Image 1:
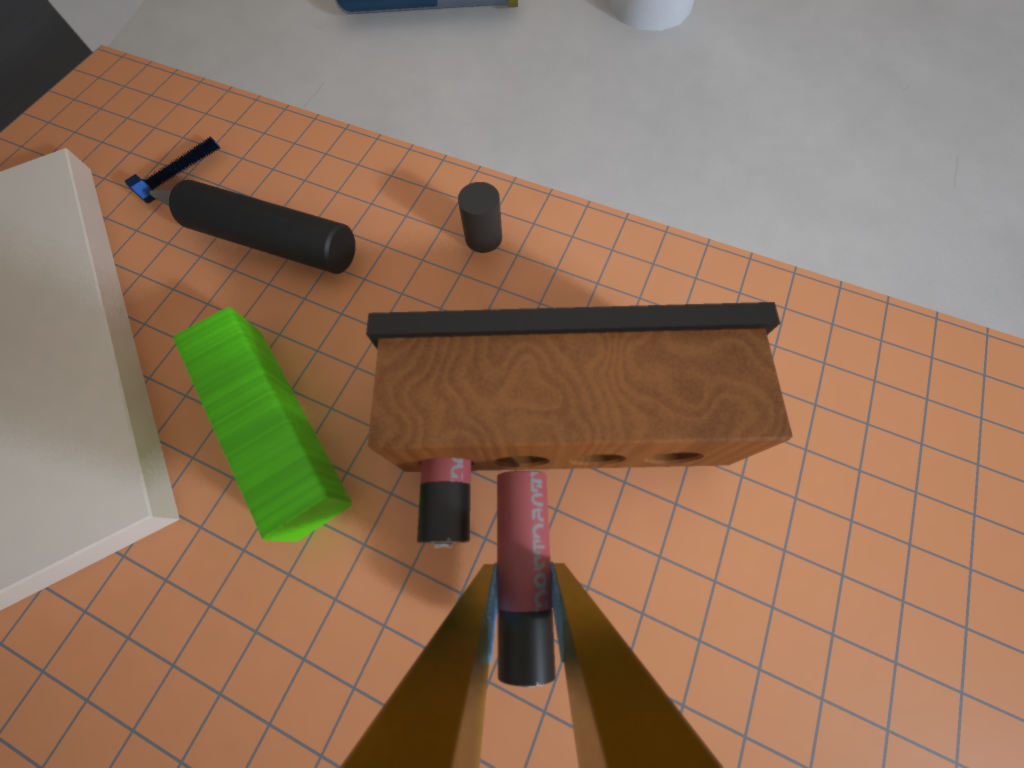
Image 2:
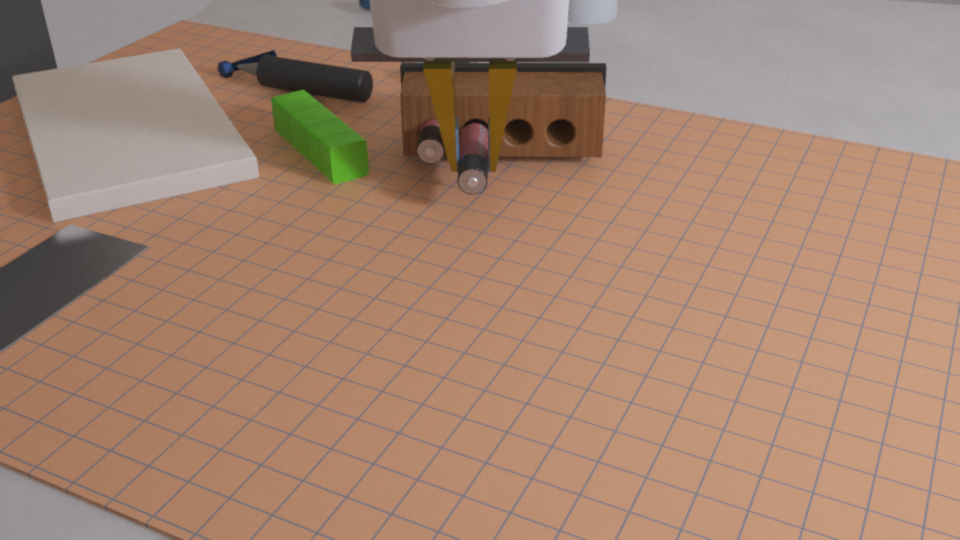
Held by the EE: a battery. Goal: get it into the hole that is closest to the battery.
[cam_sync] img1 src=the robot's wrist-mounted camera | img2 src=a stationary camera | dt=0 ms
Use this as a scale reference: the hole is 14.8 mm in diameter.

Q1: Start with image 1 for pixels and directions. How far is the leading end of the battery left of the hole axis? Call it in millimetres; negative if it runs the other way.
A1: 0.1
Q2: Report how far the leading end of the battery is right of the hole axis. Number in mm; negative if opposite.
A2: -0.1
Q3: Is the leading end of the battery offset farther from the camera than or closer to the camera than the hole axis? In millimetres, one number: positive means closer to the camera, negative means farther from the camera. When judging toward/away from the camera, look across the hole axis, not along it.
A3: 0.0
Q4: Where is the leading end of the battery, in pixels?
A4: [521, 474]
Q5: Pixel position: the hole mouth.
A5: [521, 461]
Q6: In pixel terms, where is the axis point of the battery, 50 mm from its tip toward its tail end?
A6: [526, 679]
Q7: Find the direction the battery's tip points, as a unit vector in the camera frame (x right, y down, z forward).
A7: [-0.02, -0.93, 0.36]
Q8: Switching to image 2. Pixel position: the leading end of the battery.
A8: [475, 135]
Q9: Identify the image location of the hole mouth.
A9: [475, 132]
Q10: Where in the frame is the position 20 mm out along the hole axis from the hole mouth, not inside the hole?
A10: [474, 150]
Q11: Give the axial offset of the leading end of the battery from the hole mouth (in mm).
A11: 3.6 mm
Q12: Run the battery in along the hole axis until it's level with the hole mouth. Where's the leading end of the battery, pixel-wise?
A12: [475, 132]
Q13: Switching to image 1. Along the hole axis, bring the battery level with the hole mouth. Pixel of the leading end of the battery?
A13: [521, 461]
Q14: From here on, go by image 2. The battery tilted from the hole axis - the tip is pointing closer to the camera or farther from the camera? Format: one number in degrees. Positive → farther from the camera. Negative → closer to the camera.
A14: 0
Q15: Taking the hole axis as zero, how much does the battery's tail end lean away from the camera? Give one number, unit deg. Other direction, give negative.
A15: 0
